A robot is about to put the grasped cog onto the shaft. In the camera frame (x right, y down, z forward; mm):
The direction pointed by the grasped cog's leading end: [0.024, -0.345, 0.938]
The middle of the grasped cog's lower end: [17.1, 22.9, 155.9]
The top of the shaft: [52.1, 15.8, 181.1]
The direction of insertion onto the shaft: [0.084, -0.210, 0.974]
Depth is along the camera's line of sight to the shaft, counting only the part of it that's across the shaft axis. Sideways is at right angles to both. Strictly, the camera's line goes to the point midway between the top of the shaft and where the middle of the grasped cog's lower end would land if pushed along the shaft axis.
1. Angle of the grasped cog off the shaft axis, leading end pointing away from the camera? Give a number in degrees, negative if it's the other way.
-9

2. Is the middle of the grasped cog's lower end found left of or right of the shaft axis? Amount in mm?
left, 31.0 mm

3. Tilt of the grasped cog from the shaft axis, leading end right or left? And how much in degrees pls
0°
